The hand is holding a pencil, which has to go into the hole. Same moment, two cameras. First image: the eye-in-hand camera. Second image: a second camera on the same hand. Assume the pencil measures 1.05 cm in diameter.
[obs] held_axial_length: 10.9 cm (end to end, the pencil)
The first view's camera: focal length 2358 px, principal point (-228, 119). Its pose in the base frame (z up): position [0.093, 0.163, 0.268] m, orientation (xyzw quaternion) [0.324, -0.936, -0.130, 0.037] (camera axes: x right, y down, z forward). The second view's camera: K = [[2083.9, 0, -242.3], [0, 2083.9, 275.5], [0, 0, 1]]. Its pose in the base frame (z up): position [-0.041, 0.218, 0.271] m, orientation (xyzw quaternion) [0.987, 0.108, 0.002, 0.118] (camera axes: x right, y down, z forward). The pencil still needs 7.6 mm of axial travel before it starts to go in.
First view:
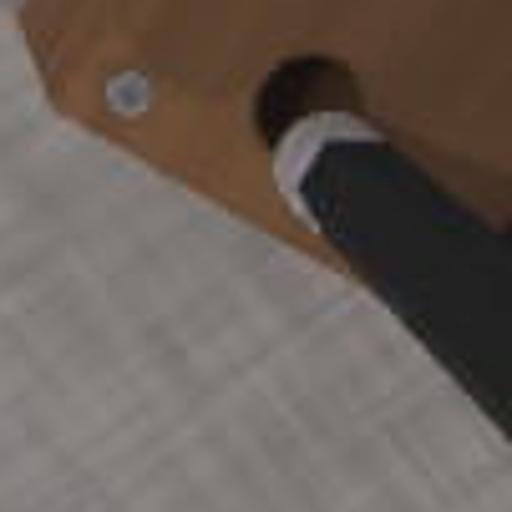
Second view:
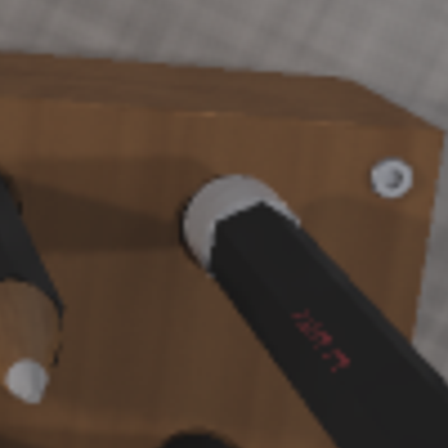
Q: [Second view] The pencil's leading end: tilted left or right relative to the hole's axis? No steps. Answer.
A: Left
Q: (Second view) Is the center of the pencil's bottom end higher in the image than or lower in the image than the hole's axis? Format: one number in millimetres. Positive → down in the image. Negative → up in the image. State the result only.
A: -2.7
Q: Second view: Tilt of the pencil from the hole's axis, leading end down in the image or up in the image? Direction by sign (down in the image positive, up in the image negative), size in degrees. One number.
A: -4
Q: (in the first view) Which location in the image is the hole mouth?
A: (312, 111)
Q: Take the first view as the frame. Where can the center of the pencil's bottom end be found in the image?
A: (327, 163)
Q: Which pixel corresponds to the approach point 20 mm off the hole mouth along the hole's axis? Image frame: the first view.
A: (357, 169)
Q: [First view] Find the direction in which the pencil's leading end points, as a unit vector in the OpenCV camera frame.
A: [0.01, -0.19, 0.98]
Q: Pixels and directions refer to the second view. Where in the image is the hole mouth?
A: (229, 230)
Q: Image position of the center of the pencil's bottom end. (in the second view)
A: (231, 220)
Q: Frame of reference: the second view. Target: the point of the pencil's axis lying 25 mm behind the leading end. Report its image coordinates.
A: (290, 292)
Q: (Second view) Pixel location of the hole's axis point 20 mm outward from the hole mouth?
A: (267, 271)
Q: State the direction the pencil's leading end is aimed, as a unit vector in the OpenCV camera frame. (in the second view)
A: [-0.01, -0.30, 0.95]
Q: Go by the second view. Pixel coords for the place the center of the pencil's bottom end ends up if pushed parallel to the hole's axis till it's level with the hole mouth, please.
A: (217, 206)
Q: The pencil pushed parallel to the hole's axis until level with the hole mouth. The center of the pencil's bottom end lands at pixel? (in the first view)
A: (311, 141)
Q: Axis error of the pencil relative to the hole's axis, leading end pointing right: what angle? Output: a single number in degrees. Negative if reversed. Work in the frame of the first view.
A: 0
